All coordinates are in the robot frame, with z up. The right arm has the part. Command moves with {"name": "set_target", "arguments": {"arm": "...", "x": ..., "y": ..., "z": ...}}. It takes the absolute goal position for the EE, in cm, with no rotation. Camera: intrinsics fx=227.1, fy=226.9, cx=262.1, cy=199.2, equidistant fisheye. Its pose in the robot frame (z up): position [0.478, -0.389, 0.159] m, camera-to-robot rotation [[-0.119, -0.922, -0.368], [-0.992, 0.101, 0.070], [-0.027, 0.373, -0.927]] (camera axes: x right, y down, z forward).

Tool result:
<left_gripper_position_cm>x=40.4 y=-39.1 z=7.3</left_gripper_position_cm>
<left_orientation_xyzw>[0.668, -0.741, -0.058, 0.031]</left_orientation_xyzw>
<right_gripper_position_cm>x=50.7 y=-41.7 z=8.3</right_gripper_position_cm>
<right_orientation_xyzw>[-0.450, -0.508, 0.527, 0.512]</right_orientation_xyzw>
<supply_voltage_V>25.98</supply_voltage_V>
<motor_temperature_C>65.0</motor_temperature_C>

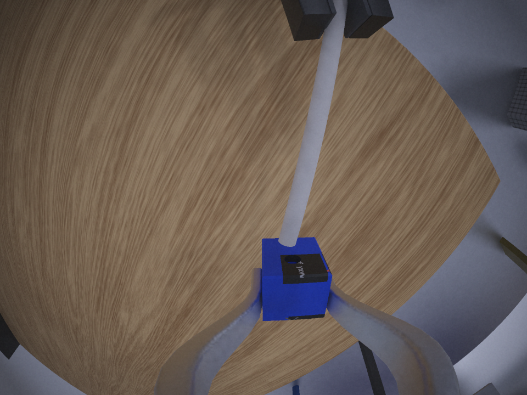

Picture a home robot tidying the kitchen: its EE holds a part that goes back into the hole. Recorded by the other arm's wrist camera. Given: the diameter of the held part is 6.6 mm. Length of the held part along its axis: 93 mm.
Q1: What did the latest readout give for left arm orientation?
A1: [0.668, -0.741, -0.058, 0.031]
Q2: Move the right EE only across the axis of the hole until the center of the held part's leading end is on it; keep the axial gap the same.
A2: {"name": "set_target", "arguments": {"arm": "right", "x": 50.6, "y": -42.0, "z": 7.9}}
